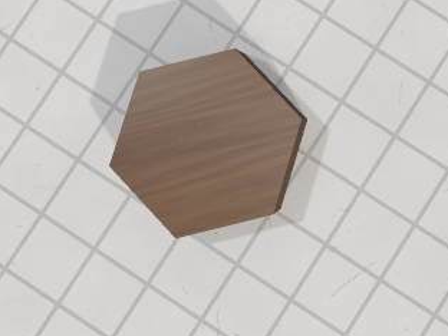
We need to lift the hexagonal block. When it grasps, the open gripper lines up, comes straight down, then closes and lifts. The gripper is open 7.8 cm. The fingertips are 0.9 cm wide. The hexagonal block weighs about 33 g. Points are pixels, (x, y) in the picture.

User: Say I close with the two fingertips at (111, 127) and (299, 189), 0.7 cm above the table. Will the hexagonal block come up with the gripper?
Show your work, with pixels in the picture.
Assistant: Way in: clear.
The fingers overlap it by 0.8 cm from their tips.
Width at the pads: 6.4 cm
Once gripped, the pads press on it head-on.
Weight: about 33 g
Center of mass: (211, 142), 0.7 cm horizontally from the middle of where it's gripped
The pads can hold that.
Answer: Yes
